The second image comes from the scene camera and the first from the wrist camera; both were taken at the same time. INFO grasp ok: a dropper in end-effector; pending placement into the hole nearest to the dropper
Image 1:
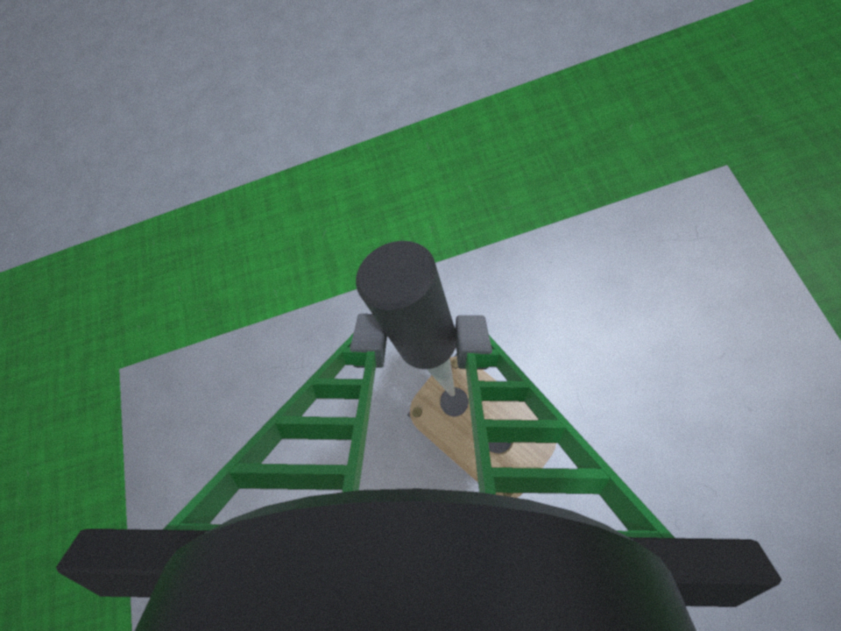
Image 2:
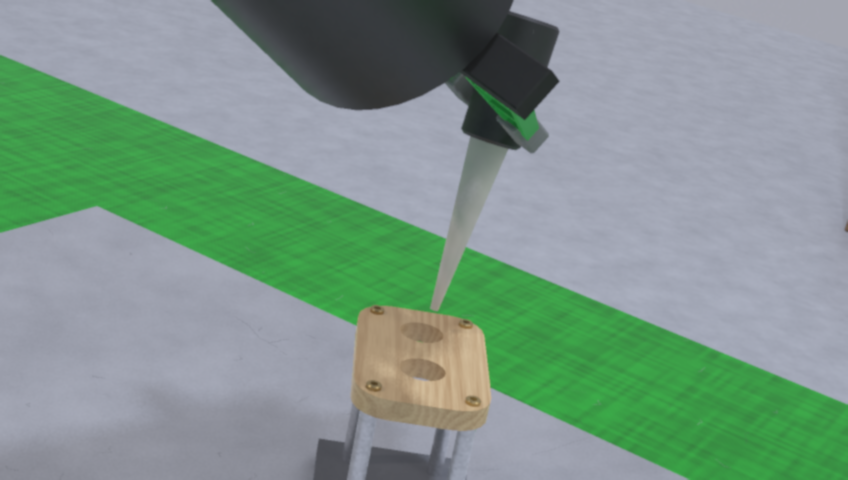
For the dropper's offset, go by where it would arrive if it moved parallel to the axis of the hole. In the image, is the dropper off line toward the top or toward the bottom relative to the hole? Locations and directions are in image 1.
Toward the top
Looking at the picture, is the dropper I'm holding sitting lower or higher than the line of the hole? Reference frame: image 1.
higher
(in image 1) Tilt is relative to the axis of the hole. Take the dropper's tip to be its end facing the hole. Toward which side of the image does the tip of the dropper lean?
Right
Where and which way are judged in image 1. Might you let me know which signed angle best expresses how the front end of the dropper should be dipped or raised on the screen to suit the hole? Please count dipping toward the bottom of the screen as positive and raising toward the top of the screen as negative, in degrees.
-14°
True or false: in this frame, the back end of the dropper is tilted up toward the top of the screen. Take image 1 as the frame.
True
